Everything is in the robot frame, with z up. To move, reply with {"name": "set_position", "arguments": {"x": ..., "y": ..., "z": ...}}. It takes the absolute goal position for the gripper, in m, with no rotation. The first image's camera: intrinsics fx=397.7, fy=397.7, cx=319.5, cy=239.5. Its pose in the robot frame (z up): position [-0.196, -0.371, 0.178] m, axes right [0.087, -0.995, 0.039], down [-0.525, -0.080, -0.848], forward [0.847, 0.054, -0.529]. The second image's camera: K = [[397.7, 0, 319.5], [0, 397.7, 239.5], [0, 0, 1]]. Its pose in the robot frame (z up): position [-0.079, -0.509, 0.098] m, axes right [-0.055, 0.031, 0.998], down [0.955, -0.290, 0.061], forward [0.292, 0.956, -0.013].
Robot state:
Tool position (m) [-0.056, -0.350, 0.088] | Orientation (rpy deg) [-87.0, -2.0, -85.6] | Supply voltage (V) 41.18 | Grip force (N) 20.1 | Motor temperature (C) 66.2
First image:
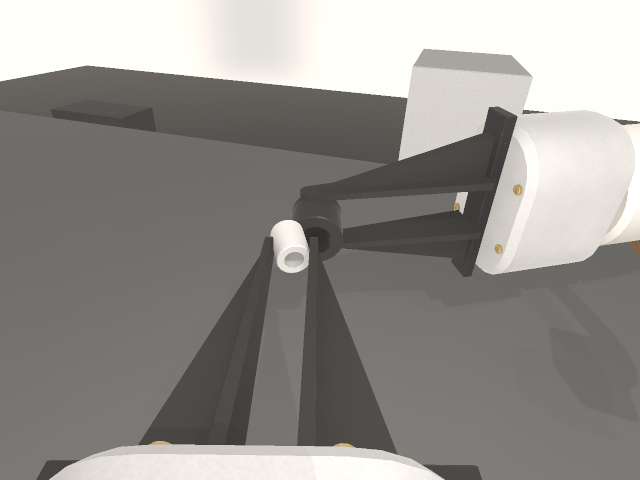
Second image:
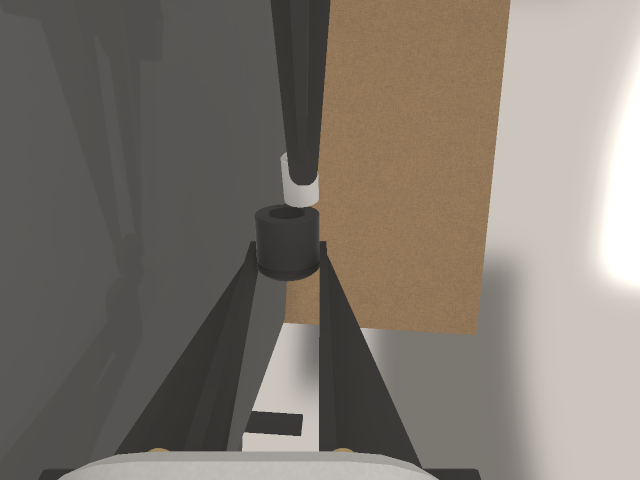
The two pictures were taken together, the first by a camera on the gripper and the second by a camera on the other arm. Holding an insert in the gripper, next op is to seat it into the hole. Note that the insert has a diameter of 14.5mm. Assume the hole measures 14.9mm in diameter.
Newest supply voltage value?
41.18 V
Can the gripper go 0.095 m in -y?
{"name": "set_position", "arguments": {"x": -0.056, "y": -0.445, "z": 0.088}}
